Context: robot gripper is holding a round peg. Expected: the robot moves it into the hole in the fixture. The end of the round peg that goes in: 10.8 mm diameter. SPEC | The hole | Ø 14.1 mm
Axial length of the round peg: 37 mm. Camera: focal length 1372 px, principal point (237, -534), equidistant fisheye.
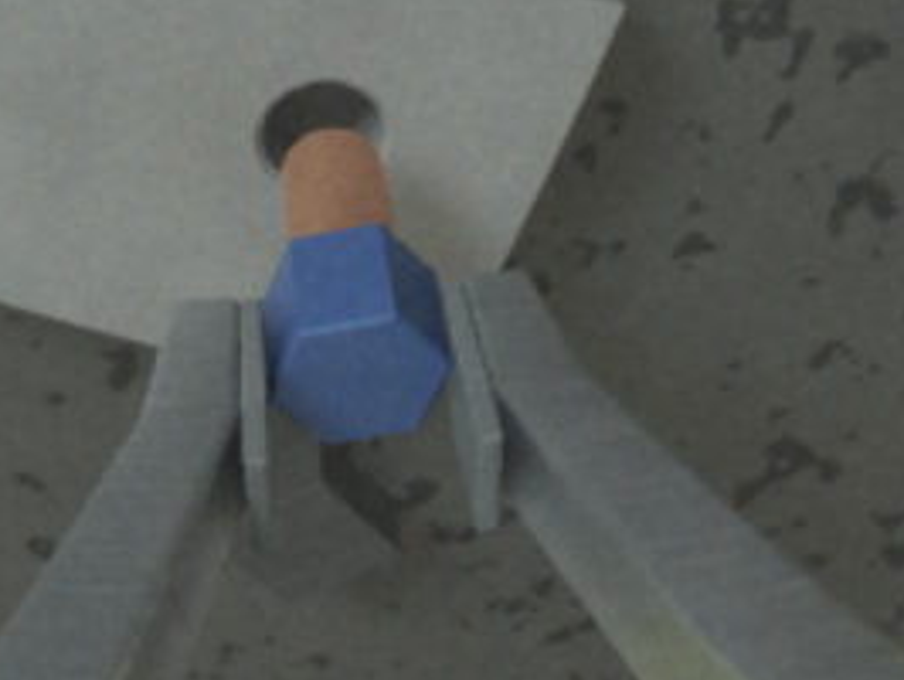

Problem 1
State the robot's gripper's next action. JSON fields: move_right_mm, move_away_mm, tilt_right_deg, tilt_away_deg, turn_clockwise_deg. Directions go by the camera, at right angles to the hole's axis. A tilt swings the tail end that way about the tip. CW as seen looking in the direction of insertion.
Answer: {"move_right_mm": -0.4, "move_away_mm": 0.1, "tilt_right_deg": 0, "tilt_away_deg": 0, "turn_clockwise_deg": 0}
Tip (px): (332, 169)
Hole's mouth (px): (324, 139)
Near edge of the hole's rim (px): (316, 87)
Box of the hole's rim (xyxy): [261, 86, 385, 188]
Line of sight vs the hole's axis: 31°
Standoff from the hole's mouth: 7.0 mm
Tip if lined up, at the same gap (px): (328, 170)
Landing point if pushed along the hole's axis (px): (327, 137)
